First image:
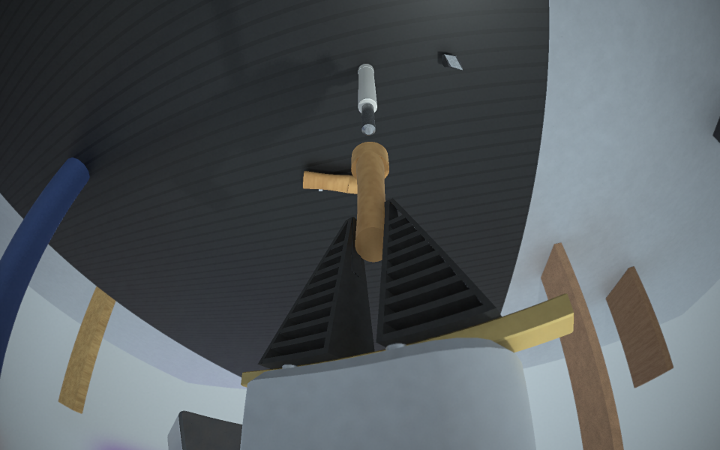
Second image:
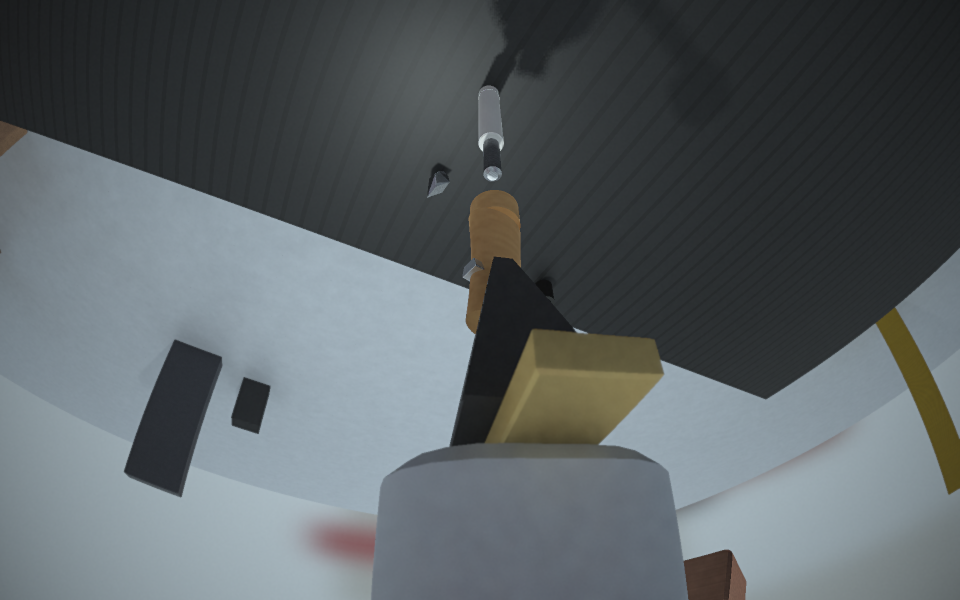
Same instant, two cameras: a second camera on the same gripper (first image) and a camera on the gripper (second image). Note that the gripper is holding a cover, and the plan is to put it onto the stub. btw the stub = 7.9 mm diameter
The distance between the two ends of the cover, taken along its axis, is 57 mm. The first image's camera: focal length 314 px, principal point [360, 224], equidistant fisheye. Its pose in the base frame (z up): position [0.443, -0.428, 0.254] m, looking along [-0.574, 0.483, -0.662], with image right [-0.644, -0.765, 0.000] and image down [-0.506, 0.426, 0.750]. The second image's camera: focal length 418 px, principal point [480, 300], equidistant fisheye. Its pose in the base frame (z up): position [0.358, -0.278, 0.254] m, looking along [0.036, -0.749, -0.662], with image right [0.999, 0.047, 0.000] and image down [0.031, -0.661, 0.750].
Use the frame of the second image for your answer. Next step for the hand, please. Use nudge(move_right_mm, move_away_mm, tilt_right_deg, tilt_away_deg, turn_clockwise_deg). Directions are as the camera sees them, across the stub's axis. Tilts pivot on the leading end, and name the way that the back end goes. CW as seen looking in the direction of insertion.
nudge(0.0, 0.0, 0, 0, 0)
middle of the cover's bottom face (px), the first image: [369, 156]
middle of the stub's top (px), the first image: [368, 131]
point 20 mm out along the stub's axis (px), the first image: [369, 151]
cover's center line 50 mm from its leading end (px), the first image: [372, 232]
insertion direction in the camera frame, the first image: [0.00, -0.75, 0.66]
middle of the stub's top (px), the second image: [492, 175]
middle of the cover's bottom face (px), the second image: [494, 209]
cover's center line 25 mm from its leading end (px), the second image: [496, 253]
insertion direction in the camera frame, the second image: [0.00, -0.75, 0.66]
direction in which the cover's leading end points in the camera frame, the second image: [0.00, -0.75, 0.66]
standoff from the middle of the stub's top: 25 mm
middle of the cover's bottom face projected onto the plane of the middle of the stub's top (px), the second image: [492, 175]
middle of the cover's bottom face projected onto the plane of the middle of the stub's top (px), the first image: [368, 131]
